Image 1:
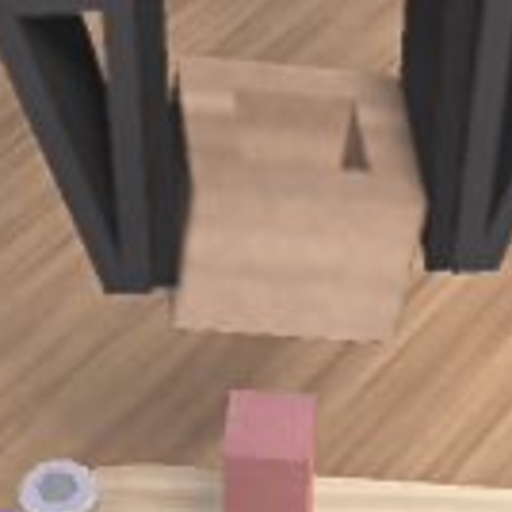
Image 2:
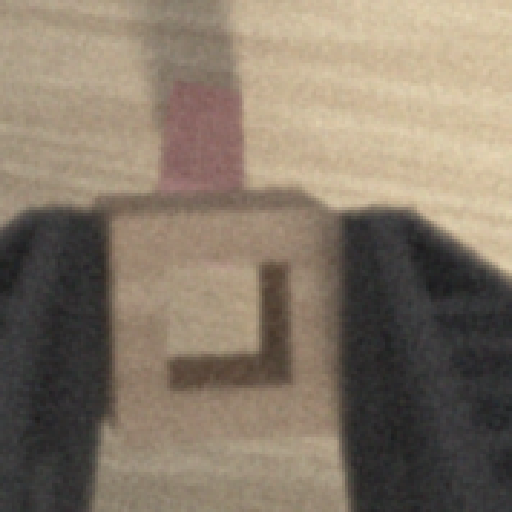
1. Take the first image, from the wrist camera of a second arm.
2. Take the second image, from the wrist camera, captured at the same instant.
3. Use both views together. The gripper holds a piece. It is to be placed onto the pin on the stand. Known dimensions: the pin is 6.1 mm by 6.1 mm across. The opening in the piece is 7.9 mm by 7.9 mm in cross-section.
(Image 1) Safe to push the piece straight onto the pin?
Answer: Not yet. Tilt the piece's tail end 9 degrees to the left and 10 degrees nearer to the camera, pivoting on its leading end. Turn it 10 degrees clockwise, as seen from its tail end. Then push it straight on.
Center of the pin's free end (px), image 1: (269, 424)
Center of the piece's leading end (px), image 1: (272, 270)
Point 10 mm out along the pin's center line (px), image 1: (268, 327)
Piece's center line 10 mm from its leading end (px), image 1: (298, 137)
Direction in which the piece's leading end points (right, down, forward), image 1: [-0.17, 0.65, 0.74]
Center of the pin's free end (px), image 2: (198, 224)
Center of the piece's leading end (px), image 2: (200, 296)
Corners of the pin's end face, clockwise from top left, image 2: (164, 178), (246, 192), (232, 270), (151, 256)
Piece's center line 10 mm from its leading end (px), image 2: (227, 324)
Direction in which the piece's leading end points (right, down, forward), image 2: [-0.14, -0.06, 0.99]
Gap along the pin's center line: 15 mm
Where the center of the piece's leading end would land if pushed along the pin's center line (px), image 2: (202, 225)
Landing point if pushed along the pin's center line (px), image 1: (273, 425)

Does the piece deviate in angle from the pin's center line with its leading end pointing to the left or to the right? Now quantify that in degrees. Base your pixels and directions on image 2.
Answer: 10 degrees left

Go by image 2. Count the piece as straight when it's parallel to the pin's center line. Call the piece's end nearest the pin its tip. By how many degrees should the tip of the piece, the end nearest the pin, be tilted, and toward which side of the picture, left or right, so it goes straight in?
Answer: 10° to the right

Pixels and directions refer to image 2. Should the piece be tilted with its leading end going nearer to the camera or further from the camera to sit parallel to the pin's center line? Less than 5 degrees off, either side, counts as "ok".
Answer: Nearer

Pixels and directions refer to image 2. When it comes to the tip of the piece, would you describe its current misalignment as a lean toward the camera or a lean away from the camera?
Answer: Away
